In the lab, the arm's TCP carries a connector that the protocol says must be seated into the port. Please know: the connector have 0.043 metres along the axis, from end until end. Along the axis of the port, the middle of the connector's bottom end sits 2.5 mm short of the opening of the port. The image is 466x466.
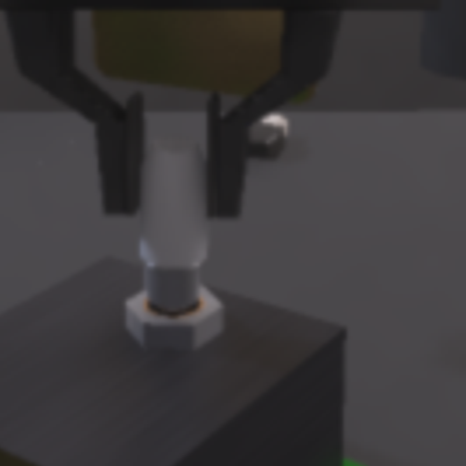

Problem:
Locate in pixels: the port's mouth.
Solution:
[173, 303]
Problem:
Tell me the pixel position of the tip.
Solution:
[172, 302]
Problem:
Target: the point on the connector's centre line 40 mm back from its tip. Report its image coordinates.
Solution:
[175, 154]
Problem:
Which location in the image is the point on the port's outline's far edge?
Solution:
[173, 291]
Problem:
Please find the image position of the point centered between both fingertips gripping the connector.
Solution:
[174, 209]
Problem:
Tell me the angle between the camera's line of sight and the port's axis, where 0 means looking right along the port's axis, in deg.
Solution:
63.2°
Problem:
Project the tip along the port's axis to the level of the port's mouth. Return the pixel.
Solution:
[172, 310]
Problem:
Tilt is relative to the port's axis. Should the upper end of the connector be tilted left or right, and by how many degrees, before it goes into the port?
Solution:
Left, 2.5 degrees
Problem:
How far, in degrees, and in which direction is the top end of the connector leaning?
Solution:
2.5° to the right
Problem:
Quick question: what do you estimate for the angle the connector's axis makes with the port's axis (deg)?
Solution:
3.4°
